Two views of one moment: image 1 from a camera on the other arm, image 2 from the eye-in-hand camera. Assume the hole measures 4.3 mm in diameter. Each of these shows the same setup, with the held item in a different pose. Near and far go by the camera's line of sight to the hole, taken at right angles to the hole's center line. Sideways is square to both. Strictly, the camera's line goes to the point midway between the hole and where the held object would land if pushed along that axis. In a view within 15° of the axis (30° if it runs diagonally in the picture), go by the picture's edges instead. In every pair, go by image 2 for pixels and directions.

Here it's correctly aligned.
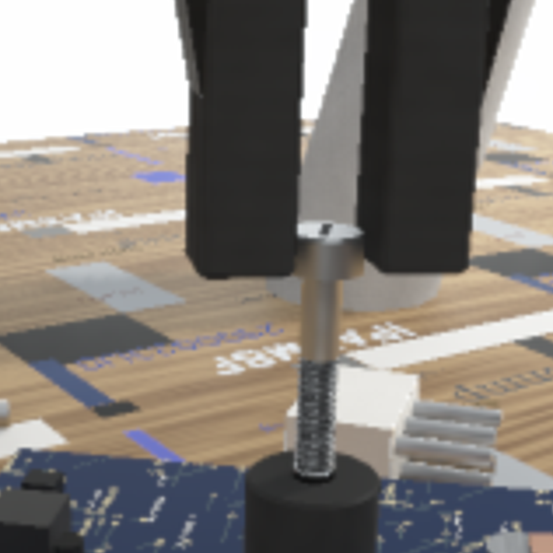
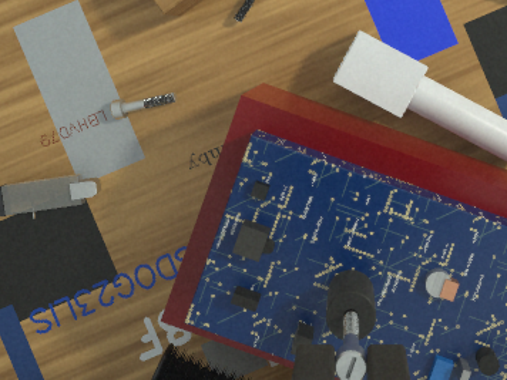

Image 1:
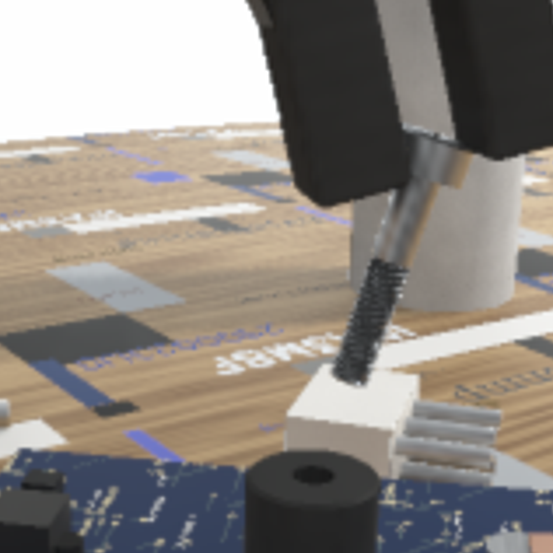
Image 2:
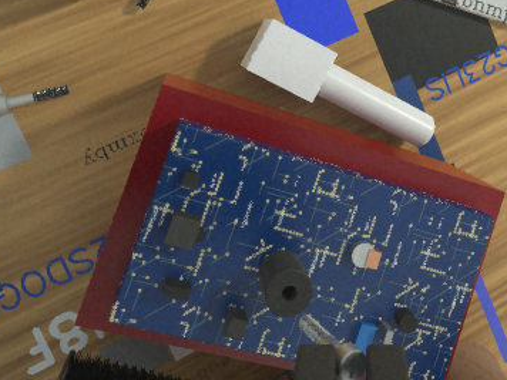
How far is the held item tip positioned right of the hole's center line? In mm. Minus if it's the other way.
0.9

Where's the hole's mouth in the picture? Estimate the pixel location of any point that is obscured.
[289, 293]
